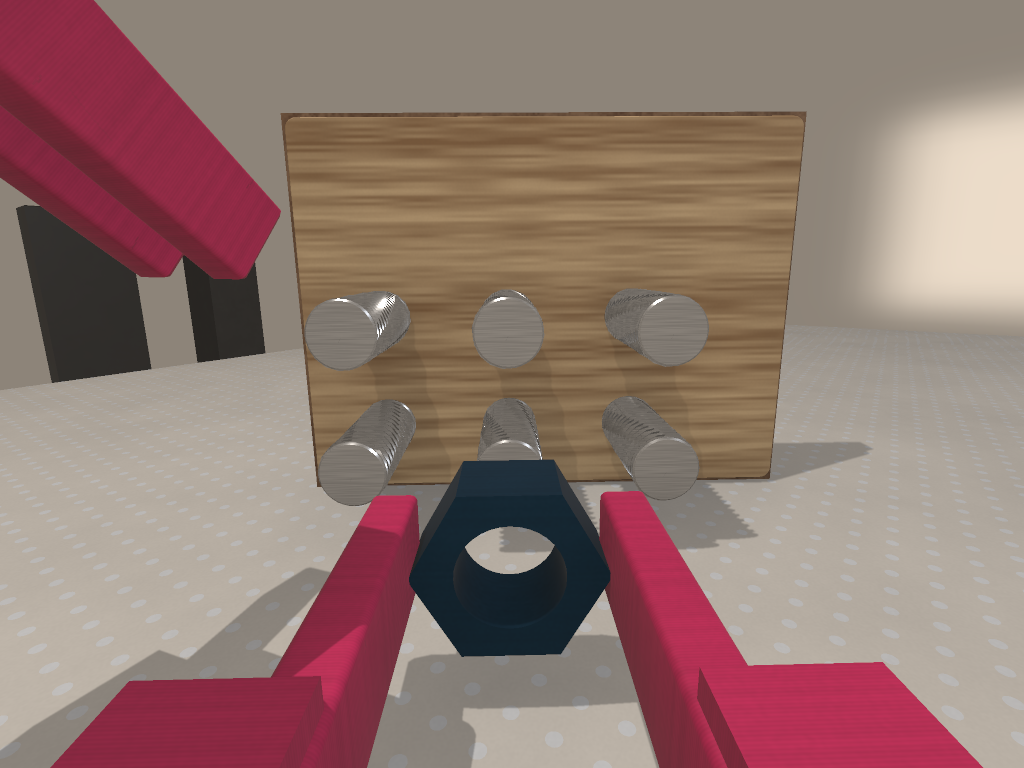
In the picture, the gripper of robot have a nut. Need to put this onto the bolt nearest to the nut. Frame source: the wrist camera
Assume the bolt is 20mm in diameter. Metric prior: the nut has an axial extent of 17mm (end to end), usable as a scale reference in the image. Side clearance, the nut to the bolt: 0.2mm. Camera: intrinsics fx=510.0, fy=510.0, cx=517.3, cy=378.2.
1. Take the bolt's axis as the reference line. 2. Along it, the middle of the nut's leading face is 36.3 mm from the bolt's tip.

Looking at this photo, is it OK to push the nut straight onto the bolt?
No. Shift the nut 2 mm farther from the camera. Then guide it straight on.
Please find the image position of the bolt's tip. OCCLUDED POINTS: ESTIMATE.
(510, 472)
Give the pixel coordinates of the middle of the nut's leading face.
(509, 530)
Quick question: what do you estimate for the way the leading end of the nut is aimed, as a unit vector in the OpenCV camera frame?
[-0.02, -0.21, 0.98]
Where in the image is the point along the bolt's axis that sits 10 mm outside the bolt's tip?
(510, 487)
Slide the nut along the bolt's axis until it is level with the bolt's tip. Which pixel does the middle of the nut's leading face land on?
(508, 466)
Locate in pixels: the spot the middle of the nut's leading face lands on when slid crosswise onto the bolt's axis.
(511, 539)
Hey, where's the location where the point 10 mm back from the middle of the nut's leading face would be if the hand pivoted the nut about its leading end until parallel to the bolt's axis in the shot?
(510, 556)
